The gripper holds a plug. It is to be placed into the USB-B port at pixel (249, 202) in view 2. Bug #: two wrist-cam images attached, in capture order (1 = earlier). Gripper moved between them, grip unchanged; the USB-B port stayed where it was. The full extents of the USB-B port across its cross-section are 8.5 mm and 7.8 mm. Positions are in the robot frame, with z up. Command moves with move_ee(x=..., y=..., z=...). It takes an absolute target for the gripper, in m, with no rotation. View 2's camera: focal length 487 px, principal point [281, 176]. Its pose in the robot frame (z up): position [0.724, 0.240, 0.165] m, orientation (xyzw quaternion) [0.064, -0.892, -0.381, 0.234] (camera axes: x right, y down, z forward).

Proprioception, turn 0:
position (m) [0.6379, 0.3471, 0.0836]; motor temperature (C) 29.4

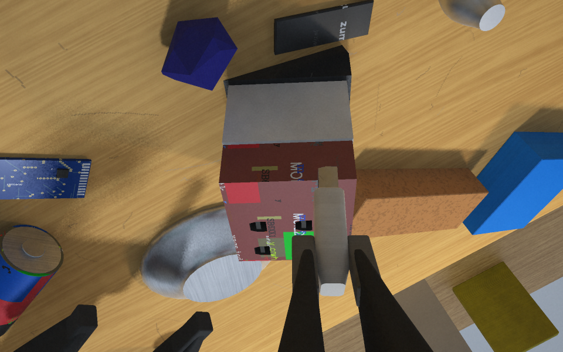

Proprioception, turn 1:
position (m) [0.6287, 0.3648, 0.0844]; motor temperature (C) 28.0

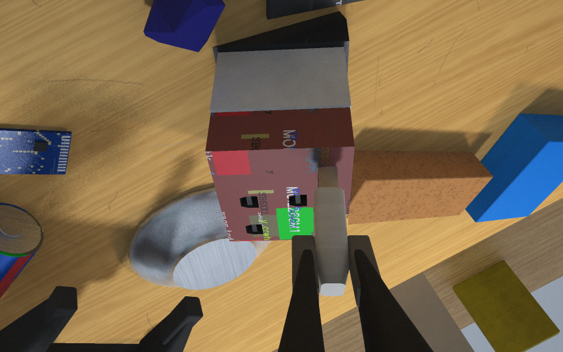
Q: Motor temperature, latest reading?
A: 28.0 C
